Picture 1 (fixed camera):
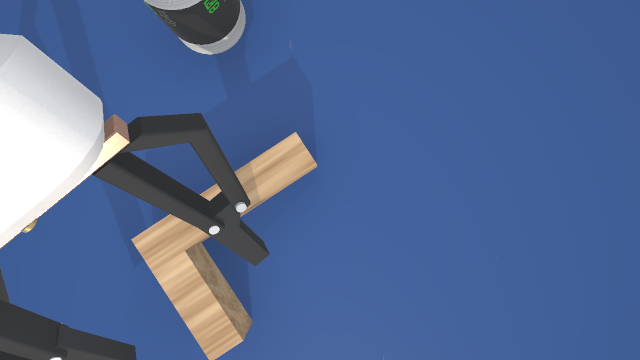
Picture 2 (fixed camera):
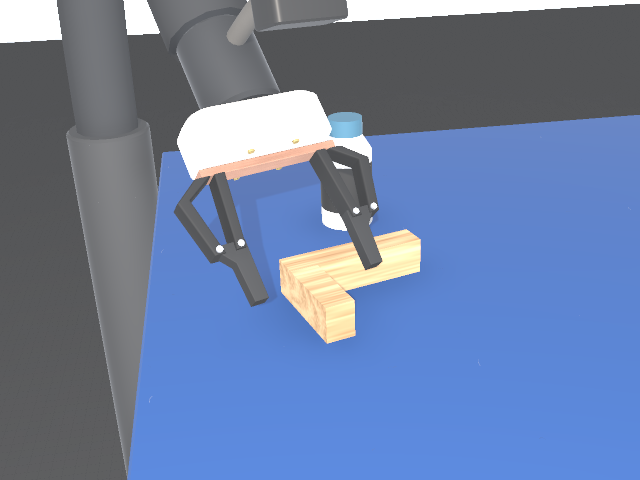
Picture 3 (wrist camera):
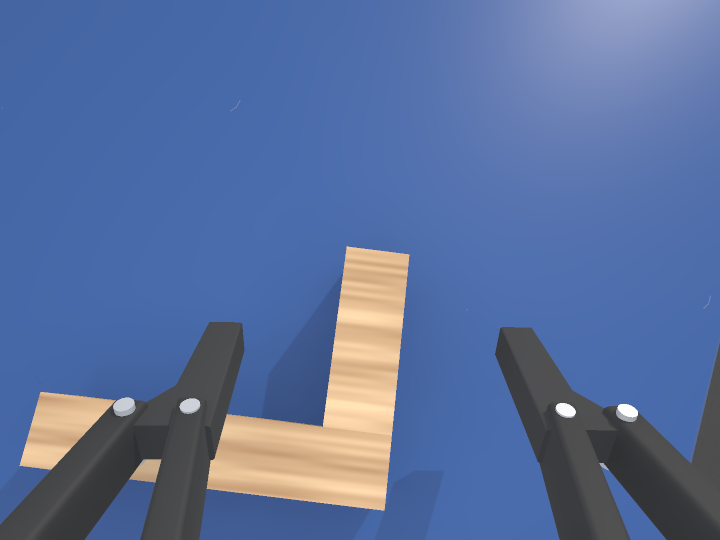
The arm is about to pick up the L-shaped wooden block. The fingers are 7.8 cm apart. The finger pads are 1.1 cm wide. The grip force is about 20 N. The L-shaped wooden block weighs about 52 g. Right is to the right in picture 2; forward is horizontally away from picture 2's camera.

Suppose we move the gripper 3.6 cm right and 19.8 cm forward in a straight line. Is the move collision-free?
No
